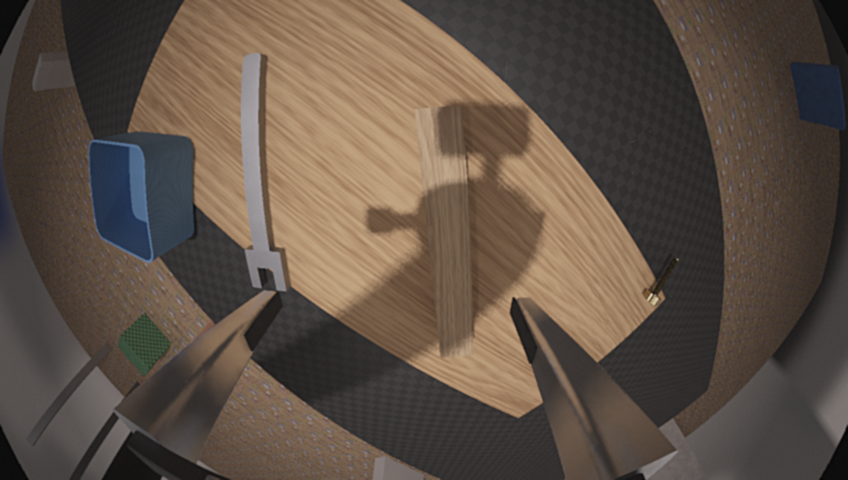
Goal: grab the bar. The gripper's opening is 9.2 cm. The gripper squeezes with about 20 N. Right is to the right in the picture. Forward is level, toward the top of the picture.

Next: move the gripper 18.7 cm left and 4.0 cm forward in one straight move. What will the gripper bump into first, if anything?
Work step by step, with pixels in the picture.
Path of the gripper's tip: (391, 305) to (97, 219)
Height above the table: 13.8 cm to 13.8 cm
Nothing is in the way.
Answer: Nothing
